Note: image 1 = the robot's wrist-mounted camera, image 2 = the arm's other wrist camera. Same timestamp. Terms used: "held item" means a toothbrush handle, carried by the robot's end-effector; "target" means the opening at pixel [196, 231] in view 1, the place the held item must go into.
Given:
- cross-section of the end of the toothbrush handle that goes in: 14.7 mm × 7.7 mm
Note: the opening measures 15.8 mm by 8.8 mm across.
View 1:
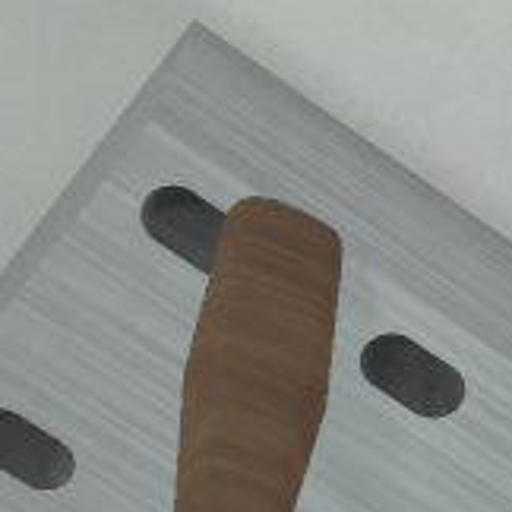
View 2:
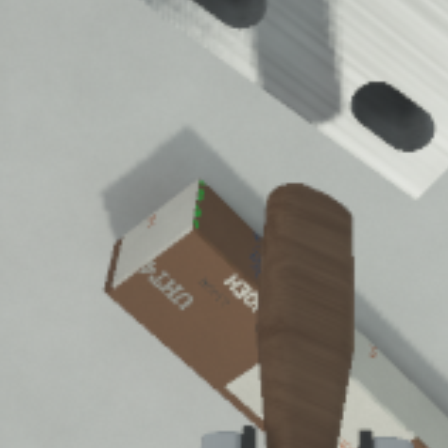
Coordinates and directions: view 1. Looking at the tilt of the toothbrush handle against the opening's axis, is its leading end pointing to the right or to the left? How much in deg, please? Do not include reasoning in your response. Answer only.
0°
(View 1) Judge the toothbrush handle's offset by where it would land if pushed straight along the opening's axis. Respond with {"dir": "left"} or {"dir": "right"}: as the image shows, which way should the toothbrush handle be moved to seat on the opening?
{"dir": "left"}
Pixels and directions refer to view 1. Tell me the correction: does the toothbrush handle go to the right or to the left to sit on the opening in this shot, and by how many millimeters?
To the left, 11 millimeters
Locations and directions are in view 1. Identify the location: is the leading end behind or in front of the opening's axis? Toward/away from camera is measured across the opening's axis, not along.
In front
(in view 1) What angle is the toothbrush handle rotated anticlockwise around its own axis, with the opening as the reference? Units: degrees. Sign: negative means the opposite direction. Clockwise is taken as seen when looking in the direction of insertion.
12
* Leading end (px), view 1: [286, 222]
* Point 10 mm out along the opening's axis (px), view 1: [185, 266]
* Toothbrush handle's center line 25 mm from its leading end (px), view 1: [267, 326]
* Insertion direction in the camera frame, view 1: [0.00, -0.32, 0.95]
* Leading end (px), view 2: [310, 200]
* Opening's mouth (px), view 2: [392, 117]
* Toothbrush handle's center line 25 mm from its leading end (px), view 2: [307, 288]
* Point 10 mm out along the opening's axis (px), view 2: [394, 146]
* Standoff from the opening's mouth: 14 mm
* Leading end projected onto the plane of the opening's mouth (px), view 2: [312, 157]
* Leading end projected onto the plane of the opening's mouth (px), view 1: [295, 174]
